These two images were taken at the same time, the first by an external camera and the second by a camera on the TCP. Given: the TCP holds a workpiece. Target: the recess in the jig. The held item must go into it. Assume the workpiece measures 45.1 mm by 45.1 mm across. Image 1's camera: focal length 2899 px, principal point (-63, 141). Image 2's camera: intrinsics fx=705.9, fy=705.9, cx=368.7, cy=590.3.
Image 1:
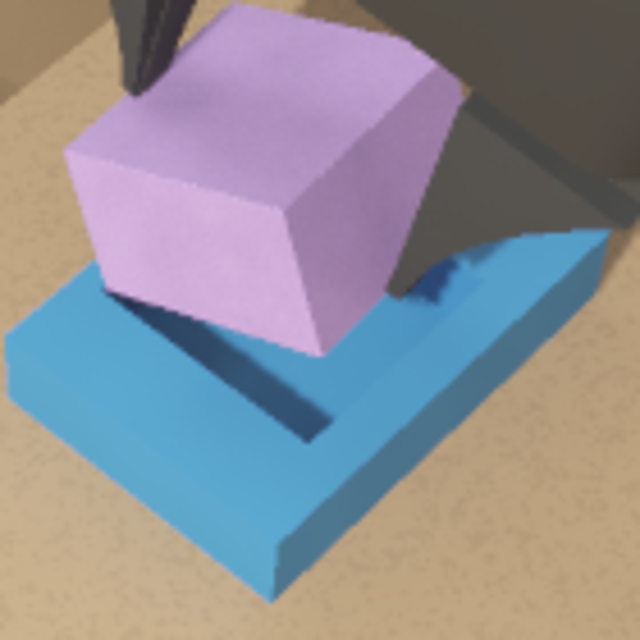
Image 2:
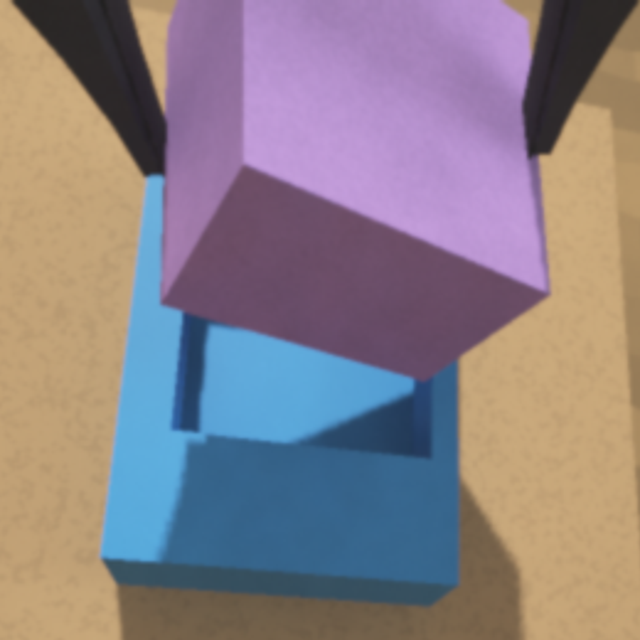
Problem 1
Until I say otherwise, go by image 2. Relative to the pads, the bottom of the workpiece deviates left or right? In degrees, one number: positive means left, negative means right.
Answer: 33
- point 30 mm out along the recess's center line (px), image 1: (303, 173)
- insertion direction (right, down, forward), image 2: [-0.20, 0.23, 0.95]
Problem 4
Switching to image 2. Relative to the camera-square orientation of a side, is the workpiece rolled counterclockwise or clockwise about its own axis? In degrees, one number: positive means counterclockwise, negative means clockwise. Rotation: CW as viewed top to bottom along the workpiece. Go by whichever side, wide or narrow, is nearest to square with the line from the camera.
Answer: 31
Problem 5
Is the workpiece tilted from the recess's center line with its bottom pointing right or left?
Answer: left
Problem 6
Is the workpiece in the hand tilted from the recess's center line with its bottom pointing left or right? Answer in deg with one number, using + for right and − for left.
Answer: -22
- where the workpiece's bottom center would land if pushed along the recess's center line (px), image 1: (287, 318)
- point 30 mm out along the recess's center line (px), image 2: (336, 209)
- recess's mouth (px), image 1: (292, 285)
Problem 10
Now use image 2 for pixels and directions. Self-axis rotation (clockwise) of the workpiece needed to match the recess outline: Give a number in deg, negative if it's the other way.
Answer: 4
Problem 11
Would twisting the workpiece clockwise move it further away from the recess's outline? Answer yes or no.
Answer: No
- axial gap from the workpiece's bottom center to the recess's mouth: 20.6 mm
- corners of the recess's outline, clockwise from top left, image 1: (99, 289), (277, 139), (485, 281), (308, 444)
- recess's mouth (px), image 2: (311, 329)
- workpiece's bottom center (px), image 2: (304, 217)
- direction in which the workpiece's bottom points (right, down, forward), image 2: [-0.54, 0.17, 0.82]
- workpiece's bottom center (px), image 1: (294, 242)
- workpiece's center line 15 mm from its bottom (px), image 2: (353, 154)
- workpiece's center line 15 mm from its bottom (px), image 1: (274, 169)
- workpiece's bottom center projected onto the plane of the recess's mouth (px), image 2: (292, 298)
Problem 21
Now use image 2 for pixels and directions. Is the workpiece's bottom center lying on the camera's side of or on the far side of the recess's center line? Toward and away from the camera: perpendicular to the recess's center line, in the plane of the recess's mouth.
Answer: far side
